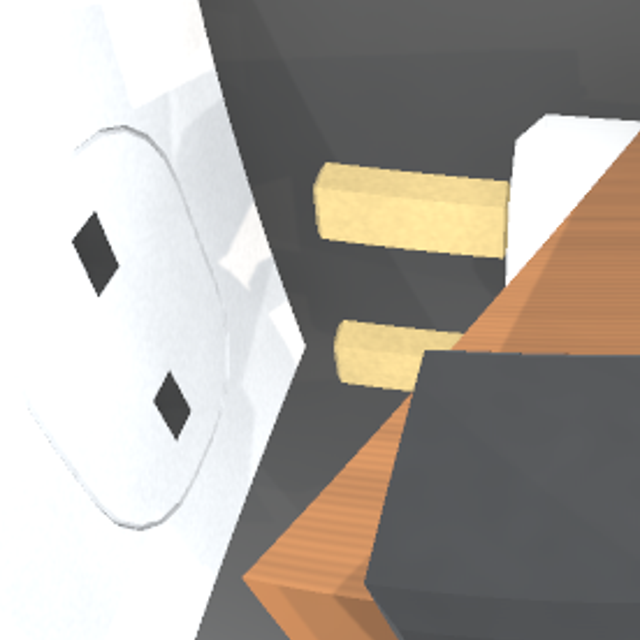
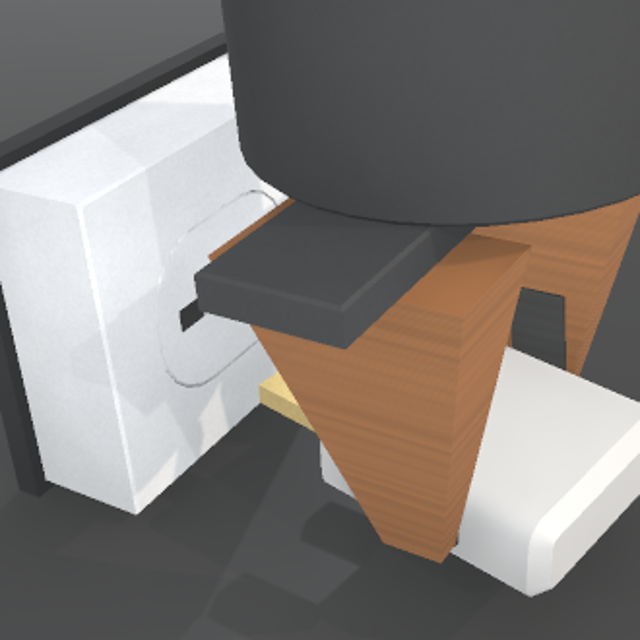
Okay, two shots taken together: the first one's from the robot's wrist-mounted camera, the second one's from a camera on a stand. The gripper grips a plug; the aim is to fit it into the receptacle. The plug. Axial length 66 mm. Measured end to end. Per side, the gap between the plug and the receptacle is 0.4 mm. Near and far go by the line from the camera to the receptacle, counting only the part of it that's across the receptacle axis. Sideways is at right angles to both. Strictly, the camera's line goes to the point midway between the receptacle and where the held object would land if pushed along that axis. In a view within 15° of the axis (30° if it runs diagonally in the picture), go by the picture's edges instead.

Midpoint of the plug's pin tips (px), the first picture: (328, 281)
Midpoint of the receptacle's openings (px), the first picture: (135, 336)
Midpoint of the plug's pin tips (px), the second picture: (308, 357)
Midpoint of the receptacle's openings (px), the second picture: (226, 287)
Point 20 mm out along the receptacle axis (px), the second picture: (310, 308)
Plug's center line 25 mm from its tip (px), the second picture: (410, 407)
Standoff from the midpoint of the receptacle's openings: 18 mm
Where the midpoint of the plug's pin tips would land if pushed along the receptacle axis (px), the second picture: (233, 337)
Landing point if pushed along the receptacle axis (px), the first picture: (179, 266)

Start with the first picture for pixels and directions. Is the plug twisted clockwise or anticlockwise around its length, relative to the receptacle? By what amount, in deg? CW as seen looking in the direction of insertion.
0°

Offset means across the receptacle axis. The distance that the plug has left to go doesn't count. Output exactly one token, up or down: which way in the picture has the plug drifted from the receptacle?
up

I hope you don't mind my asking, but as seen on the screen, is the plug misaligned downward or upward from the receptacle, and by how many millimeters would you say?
Upward, 8 mm

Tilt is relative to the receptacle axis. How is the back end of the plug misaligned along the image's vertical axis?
Tilted down

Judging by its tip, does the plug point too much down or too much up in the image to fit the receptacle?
up

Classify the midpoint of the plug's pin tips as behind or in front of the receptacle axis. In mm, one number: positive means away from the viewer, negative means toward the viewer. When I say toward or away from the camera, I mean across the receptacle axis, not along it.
8

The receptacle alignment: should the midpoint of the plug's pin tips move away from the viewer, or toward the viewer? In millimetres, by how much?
8 mm toward

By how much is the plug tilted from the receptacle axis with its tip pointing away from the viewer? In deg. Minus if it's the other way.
-9

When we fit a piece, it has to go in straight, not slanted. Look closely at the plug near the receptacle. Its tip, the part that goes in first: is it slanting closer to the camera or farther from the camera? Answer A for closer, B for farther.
A
